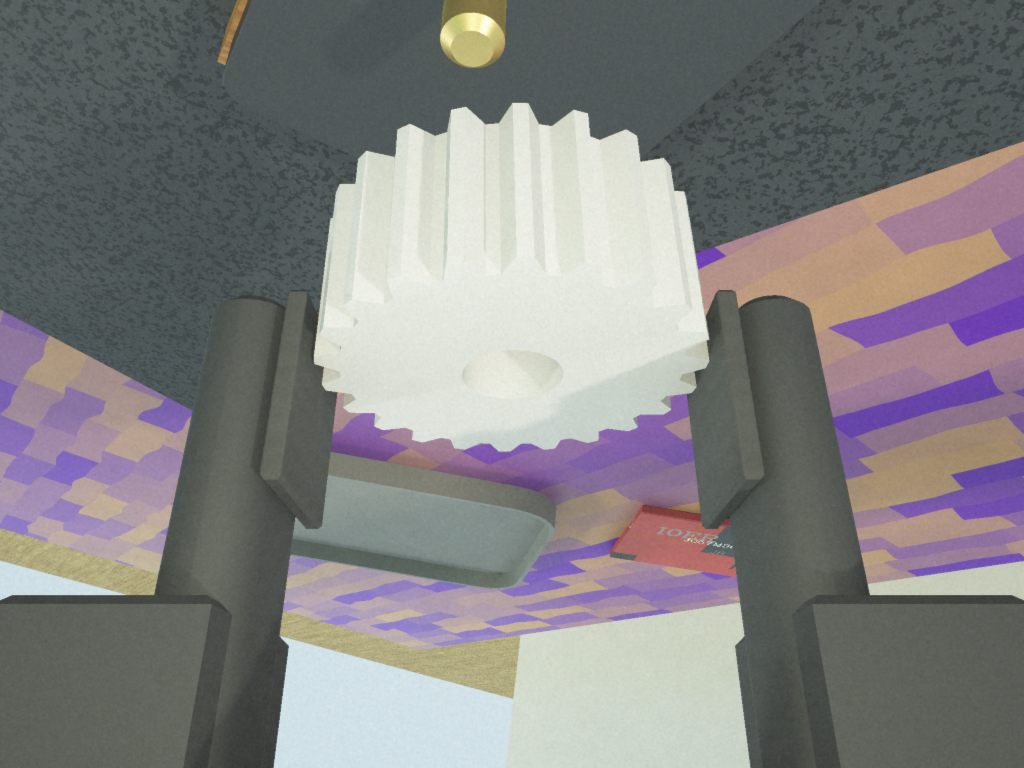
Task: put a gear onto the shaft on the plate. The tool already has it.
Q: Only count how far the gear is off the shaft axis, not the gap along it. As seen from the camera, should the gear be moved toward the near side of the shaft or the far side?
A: near

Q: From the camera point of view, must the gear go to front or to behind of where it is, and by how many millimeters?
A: To front, 2 mm

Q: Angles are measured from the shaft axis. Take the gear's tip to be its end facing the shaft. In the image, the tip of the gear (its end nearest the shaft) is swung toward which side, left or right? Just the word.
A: left

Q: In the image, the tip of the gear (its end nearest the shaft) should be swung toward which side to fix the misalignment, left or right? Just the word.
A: right

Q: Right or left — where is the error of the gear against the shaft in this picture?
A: Right
